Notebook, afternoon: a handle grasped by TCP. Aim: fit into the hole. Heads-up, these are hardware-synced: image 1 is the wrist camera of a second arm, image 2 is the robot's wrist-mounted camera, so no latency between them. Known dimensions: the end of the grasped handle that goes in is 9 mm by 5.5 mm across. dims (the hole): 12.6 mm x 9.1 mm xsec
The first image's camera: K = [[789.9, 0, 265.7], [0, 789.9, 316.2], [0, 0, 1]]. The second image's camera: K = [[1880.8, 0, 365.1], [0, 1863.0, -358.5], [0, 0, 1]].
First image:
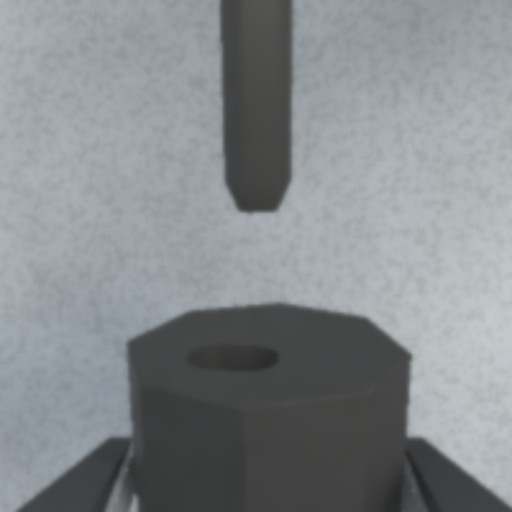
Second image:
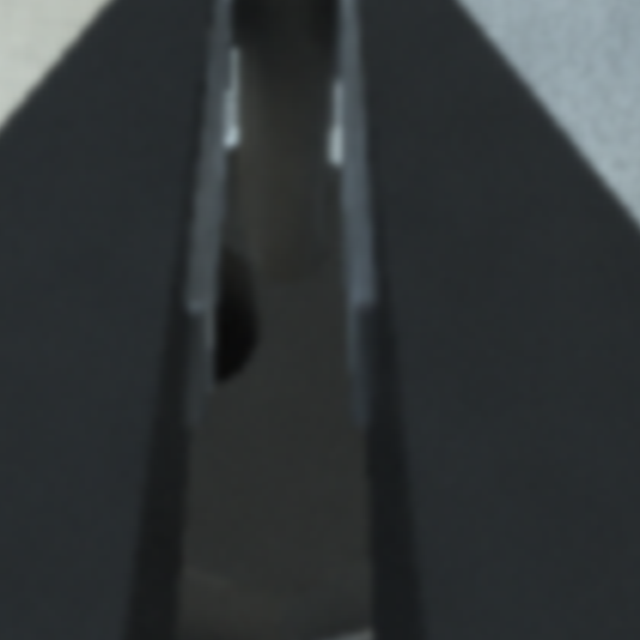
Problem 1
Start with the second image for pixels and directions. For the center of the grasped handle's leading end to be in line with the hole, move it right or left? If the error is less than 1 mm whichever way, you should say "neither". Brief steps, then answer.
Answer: Leading end at [281, 250], hole at [204, 312]
Gap along the axis ≈ 18.6 mm
Pushed straight in, it lands at [280, 336]
Its miss has a component of 75.4 px right
Scale that way ≈ 11.68 px/mm
Offset = 75.4 / 11.68 = 6.5 mm
Answer: left
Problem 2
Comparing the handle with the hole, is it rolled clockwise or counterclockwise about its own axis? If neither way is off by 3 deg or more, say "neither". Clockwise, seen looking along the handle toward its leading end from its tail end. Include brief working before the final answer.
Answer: Across its leading end, its midline runs from [261, 257] to [301, 242]
Matched to the hole, that would run from [260, 251] to [302, 248]
So it's rolled about 16° counterclockwise
Answer: counterclockwise
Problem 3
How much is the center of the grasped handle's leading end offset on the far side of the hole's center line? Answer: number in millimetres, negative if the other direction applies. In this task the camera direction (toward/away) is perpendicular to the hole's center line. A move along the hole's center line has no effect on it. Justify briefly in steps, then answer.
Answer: The second image: leading end at [281, 250], hole at [204, 312]
The first image: leading end at [258, 210], hole at [233, 357]
Let g be the gap along the axis, d the offset away from the second image's camera, and s the offset to the right in the second image
s ≈ 6.5 mm
In the second image it looks 4.0 mm out along the axis: 0.36 g + 0.93 d - 0.05 s = 4.0
In the first image it looks 19.4 mm out along the axis: 0.93 g + 0.08 d + 0.37 s = 19.4
Solving: g = 18.5 mm, d = -2.5 mm
Answer: -2.5
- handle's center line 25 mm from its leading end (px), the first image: [256, 8]
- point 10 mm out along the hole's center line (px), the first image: [232, 285]
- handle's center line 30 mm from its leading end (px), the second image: [284, 68]
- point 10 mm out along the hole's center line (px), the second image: [201, 267]
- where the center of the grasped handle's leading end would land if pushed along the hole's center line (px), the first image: [259, 341]
